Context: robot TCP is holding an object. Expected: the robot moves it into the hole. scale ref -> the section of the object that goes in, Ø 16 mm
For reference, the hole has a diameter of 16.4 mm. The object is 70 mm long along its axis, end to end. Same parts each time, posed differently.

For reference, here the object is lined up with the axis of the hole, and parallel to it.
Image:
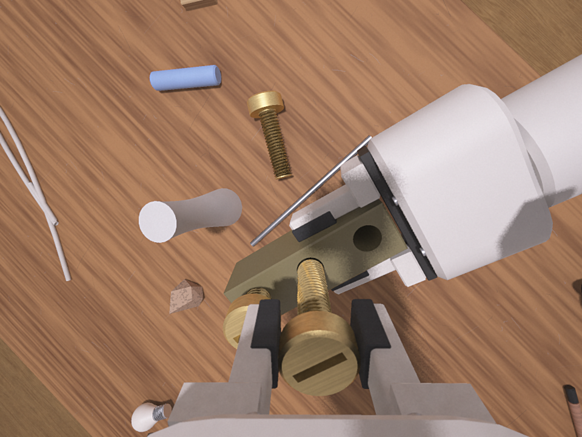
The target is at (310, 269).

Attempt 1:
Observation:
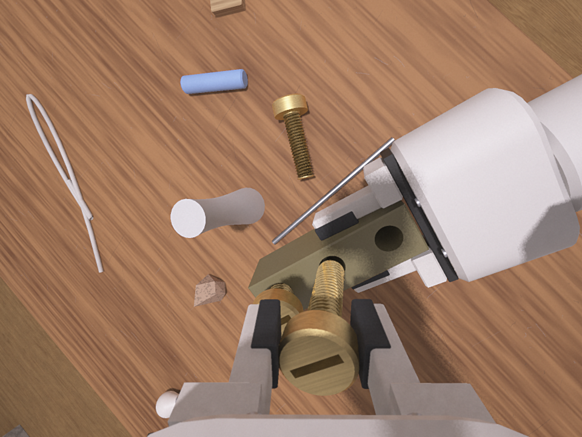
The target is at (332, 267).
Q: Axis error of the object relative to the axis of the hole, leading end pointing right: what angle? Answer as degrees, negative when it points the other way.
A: 7

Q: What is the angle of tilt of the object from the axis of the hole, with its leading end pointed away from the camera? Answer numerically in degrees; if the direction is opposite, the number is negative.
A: 1

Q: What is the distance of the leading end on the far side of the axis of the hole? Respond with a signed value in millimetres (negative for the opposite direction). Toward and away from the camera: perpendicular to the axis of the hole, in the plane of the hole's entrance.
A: -1.8

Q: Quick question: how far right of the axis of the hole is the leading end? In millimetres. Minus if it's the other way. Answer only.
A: -1.0

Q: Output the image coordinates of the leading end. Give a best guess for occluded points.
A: (330, 271)

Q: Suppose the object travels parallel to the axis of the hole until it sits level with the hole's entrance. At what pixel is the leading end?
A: (330, 265)

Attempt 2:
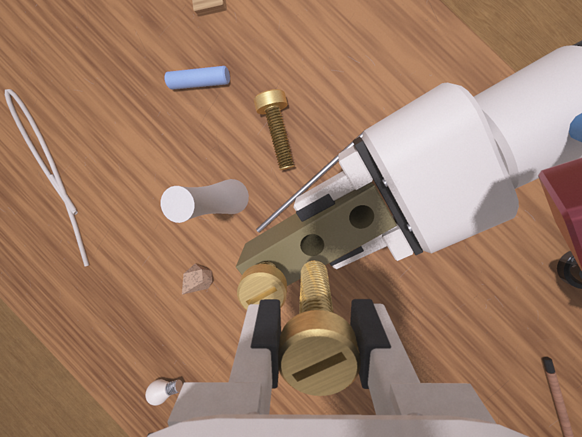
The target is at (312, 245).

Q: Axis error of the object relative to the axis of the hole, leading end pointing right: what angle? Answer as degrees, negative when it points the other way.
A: 2

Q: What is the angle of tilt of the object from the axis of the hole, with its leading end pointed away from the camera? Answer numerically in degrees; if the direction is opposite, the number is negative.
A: 1

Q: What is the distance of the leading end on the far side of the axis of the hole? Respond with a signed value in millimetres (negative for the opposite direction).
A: 4.2

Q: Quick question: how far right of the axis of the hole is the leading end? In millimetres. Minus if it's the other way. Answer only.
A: -0.7

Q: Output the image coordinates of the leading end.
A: (314, 271)

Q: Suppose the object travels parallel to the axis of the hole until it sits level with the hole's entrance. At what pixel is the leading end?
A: (311, 250)

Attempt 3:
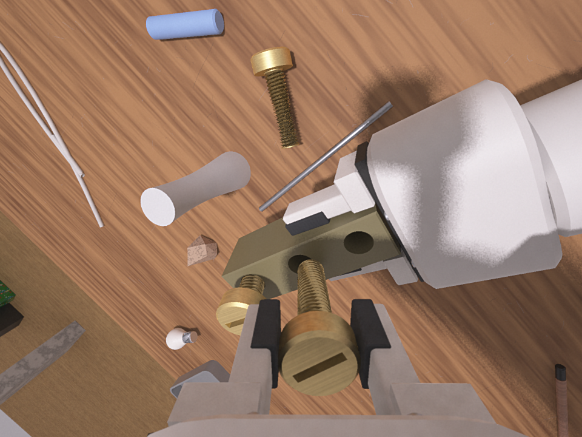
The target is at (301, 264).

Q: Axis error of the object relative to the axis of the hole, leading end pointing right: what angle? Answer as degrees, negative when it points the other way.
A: -6

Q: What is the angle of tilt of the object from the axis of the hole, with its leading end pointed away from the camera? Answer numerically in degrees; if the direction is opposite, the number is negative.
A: 16

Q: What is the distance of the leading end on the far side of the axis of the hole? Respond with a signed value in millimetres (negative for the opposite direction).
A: -1.1

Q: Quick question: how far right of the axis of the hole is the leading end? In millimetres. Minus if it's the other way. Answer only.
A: 6.1

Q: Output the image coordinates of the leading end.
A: (310, 270)

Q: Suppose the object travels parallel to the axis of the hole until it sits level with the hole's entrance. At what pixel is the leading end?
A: (311, 265)

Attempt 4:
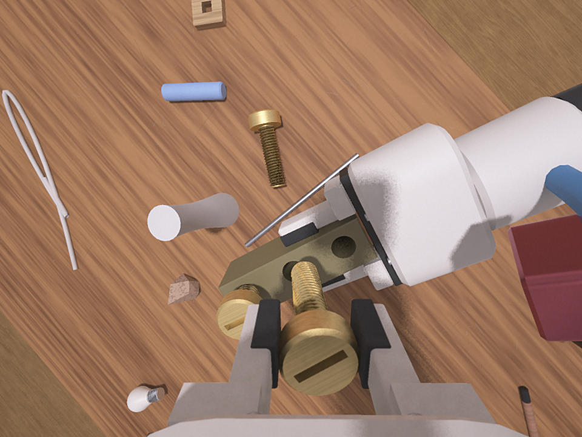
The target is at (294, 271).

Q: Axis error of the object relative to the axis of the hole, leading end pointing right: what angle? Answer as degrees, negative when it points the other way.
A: -4

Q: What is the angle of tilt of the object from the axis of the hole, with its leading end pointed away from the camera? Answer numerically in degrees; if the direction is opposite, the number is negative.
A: 1

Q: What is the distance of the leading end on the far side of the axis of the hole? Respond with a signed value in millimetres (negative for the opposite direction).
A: -13.5

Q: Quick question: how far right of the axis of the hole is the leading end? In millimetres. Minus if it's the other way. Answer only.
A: 6.4

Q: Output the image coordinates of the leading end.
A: (304, 272)

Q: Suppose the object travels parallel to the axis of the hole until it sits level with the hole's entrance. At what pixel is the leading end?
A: (303, 253)

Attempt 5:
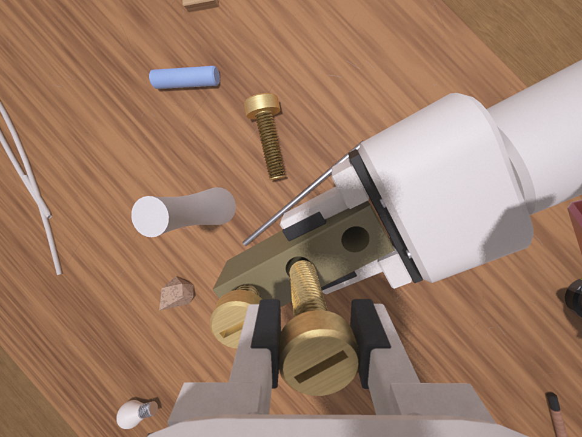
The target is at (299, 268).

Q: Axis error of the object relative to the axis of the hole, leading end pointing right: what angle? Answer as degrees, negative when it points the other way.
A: -4

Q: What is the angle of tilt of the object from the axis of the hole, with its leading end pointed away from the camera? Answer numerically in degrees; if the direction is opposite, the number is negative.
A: 0

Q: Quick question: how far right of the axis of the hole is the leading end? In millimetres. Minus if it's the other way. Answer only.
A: 2.0

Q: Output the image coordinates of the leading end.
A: (302, 271)

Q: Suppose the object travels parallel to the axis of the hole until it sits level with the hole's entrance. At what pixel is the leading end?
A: (302, 268)

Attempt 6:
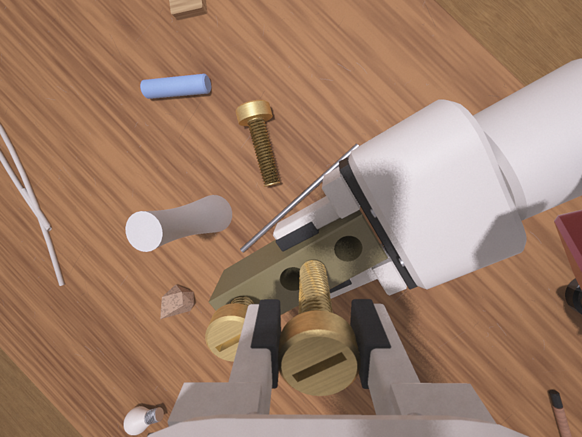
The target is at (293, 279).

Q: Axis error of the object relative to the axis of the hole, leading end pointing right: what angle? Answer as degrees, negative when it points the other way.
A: 1

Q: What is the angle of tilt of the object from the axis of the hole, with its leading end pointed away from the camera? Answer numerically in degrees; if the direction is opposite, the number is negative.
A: 1

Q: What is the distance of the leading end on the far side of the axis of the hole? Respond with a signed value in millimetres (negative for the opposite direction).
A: -6.0

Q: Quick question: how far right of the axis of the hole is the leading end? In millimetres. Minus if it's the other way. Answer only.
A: 11.9

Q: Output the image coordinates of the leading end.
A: (312, 271)

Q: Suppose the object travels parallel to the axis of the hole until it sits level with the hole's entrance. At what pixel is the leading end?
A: (312, 269)

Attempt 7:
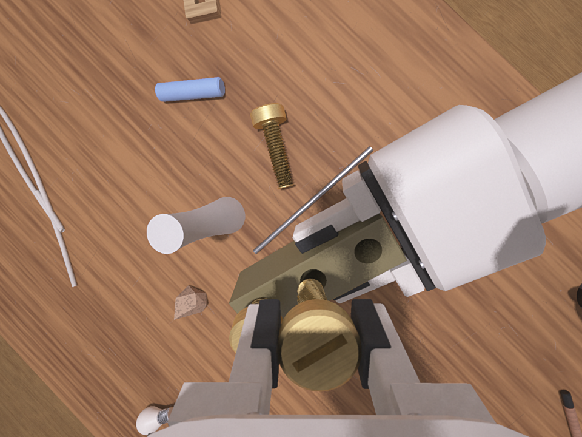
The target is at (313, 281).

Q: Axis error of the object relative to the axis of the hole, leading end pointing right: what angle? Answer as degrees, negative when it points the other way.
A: -1

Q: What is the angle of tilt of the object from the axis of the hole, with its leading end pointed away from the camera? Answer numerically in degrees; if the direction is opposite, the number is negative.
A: 15

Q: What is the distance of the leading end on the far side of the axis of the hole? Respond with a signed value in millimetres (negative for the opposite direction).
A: 2.8

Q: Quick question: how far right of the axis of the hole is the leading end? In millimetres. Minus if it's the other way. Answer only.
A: -2.2

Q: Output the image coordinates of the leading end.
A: (310, 291)

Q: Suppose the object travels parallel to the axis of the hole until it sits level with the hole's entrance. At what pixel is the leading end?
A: (310, 285)
